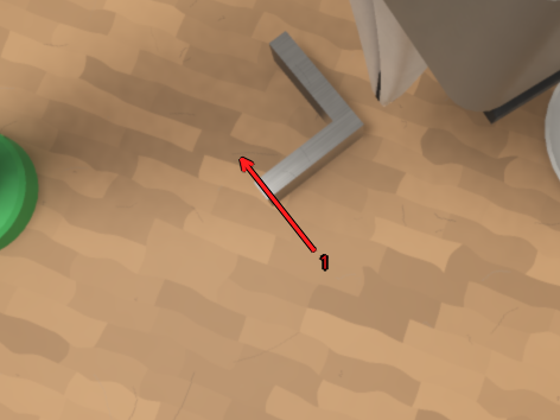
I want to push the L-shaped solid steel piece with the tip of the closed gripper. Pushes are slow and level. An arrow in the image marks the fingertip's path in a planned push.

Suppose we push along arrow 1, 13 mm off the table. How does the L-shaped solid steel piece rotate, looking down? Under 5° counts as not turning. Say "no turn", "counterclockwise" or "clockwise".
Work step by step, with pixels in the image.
The push goes from (313, 250) to (242, 159).
In the image, it goes mostly up.
The center of mass is at (310, 123).
The push's line passes left of the center of mass.
Pushing up, left of the center of mass, turns it clockwise.
Answer: clockwise
